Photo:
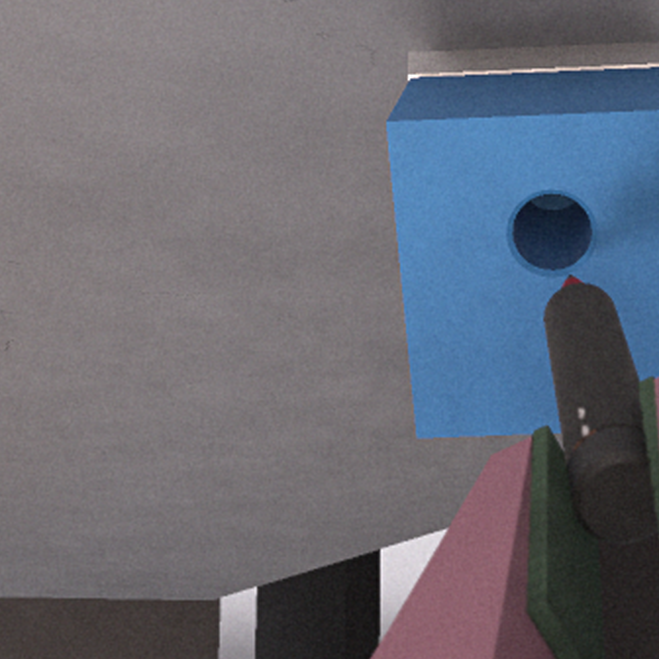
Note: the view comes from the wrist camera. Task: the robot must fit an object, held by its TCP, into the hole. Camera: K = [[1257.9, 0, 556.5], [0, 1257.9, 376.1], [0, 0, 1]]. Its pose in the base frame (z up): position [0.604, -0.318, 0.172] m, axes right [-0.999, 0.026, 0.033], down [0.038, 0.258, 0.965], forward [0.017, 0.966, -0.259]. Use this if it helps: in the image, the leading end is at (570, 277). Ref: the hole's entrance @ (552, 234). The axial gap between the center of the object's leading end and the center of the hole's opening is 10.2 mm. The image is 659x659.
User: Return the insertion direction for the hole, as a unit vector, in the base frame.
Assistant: [0.00, 0.78, -0.63]

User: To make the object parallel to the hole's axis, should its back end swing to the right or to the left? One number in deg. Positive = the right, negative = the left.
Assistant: -3

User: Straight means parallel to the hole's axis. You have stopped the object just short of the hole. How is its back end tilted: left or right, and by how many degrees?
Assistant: Right, 3°

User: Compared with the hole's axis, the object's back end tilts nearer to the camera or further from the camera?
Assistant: Nearer

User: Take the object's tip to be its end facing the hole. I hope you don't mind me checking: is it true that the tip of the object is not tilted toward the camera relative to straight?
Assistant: Yes

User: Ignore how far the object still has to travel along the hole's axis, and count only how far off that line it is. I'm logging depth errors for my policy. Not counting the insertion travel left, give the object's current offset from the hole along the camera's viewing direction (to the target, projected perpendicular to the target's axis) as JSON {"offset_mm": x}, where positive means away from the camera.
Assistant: {"offset_mm": 6}

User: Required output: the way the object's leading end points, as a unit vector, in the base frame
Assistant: [0.06, 0.80, -0.59]

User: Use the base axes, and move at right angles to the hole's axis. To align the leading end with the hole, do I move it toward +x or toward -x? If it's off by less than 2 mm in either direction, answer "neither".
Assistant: +x
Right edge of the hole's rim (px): (592, 233)
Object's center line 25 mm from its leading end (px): (580, 320)
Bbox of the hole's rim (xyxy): [512, 195, 591, 271]
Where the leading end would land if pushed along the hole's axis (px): (570, 260)
